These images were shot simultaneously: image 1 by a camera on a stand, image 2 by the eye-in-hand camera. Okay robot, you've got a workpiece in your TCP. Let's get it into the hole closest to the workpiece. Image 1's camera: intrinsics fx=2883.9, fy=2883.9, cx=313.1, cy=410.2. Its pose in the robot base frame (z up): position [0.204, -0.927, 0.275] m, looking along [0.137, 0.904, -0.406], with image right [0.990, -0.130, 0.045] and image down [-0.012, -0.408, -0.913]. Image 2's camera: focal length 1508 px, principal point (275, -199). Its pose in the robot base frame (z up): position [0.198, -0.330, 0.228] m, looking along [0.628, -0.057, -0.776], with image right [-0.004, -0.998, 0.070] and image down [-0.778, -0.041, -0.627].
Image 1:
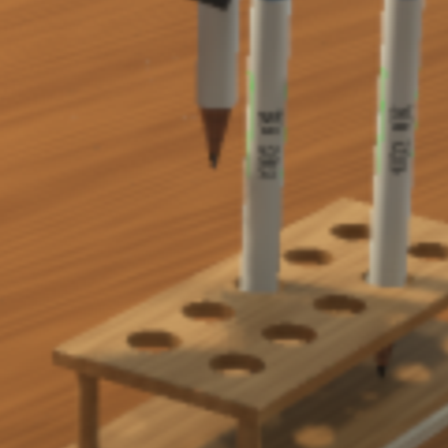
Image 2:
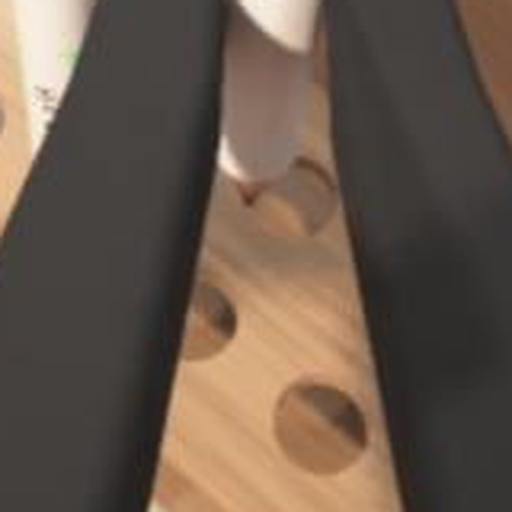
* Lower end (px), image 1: (213, 168)
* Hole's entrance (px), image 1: (208, 311)
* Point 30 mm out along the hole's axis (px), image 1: (212, 184)
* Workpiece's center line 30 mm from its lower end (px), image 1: (218, 34)
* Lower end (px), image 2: (247, 203)
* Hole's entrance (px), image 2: (192, 314)
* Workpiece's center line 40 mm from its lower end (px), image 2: (272, 19)
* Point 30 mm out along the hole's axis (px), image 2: (199, 219)
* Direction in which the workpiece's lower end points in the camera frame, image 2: [-0.07, 0.63, 0.78]
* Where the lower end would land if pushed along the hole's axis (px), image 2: (232, 318)
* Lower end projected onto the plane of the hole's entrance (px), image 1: (208, 320)

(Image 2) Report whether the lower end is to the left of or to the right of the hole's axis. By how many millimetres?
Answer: Right, 5 mm

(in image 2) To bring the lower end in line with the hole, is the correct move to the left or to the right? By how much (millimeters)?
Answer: Left, 5 mm

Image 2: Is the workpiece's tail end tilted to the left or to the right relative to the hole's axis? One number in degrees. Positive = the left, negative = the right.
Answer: 0
